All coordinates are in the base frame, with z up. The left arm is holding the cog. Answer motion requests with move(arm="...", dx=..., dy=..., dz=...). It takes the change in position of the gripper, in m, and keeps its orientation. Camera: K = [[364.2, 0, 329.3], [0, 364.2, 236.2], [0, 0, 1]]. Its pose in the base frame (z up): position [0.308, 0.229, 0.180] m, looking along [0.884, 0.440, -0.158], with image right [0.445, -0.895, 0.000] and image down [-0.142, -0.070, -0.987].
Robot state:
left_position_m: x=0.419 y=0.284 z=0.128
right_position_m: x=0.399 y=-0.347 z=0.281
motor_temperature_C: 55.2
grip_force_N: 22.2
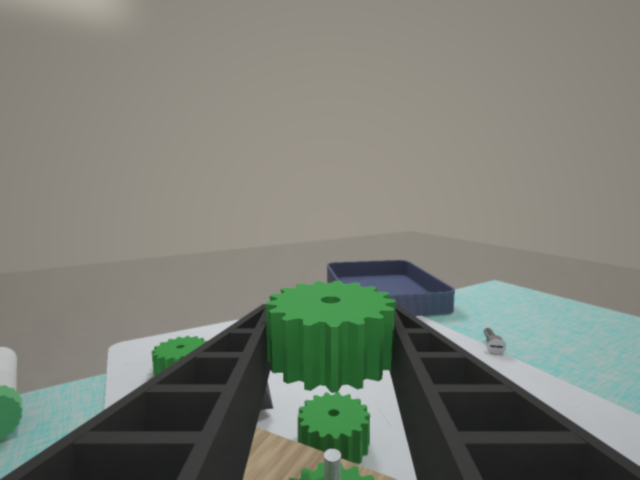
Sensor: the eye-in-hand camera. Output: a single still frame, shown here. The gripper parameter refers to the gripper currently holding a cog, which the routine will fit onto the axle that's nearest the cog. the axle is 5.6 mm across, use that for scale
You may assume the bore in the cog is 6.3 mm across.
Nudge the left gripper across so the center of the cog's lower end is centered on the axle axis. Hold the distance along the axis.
move(arm="left", dx=0.000, dy=-0.001, dz=0.000)
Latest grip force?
22.2 N
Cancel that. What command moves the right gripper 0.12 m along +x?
move(arm="right", dx=0.120, dy=0.000, dz=0.000)
